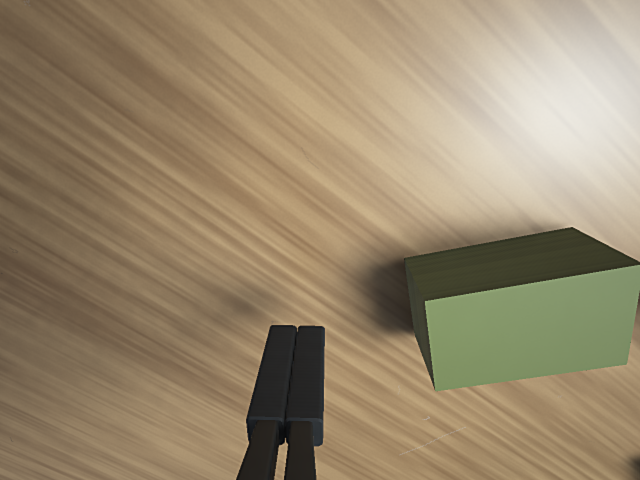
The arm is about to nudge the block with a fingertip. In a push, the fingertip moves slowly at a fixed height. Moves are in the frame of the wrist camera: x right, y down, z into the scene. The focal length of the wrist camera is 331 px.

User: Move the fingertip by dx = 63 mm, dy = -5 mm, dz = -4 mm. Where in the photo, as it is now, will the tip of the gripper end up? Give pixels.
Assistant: (467, 325)

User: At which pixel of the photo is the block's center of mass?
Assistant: (505, 306)

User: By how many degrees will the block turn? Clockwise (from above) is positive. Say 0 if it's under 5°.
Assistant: 0

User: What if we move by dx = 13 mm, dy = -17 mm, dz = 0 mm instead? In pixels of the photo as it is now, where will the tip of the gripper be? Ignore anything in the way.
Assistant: (332, 290)

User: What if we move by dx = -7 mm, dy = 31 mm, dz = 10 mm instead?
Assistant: (280, 404)

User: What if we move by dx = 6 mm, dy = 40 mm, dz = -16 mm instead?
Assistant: (311, 471)

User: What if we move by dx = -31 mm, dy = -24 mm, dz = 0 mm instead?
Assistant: (215, 272)

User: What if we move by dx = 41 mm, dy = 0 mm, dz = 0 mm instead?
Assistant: (405, 336)
